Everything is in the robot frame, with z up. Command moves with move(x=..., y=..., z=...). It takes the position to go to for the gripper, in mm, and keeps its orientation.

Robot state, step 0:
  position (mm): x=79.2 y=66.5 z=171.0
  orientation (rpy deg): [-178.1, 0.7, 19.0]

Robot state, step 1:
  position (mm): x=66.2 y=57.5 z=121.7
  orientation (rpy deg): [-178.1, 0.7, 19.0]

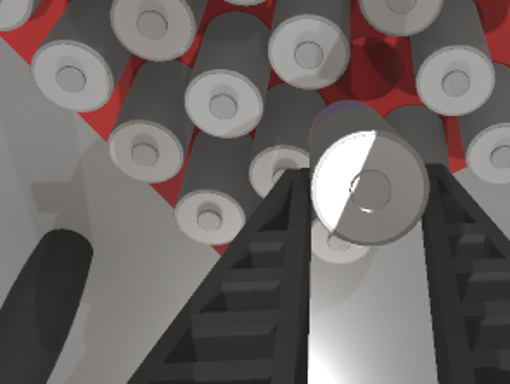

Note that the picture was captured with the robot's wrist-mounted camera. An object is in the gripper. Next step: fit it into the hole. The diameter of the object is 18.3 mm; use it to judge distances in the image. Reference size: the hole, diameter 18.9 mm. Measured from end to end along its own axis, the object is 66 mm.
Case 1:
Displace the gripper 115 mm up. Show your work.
Now at x=66.2 y=57.5 z=121.7
Move by x=0.0 y=0.0 z=115.0
x: 66.2 + 0.0 = 66.2
y: 57.5 + 0.0 = 57.5
z: 121.7 + 115.0 = 236.7
Answer: move(x=66.2, y=57.5, z=236.7)

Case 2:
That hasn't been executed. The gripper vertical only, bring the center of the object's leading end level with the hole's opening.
move(x=66.2, y=57.5, z=85.9)

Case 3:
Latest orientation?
[-178.1, 0.7, 19.0]
